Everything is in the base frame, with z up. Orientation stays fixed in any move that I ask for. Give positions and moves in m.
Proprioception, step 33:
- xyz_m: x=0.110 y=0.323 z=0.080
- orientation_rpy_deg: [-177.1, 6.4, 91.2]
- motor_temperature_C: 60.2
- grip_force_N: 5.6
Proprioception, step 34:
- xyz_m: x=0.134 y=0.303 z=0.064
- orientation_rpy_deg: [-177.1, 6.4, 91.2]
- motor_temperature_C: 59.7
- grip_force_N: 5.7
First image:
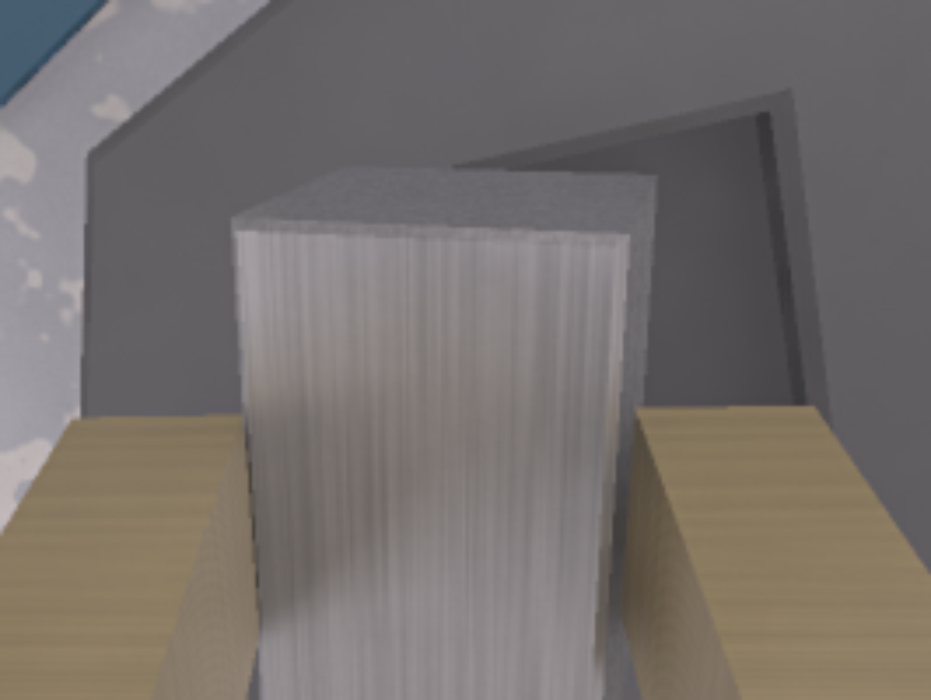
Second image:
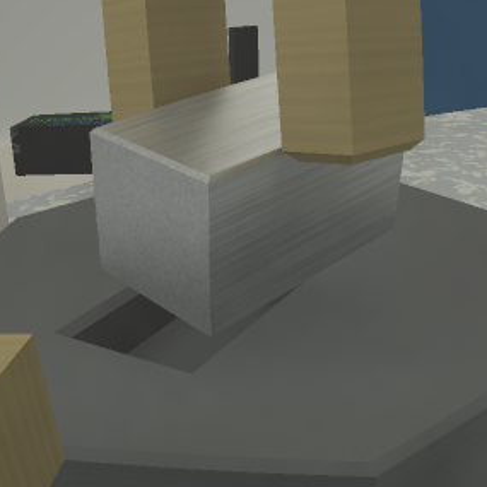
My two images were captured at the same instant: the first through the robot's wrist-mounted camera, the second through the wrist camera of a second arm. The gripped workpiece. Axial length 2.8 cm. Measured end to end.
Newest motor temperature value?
59.7 C
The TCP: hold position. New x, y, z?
x=0.134 y=0.303 z=0.064
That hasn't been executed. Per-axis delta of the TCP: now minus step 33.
x=0.024 y=-0.020 z=-0.016
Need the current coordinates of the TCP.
x=0.134 y=0.303 z=0.064
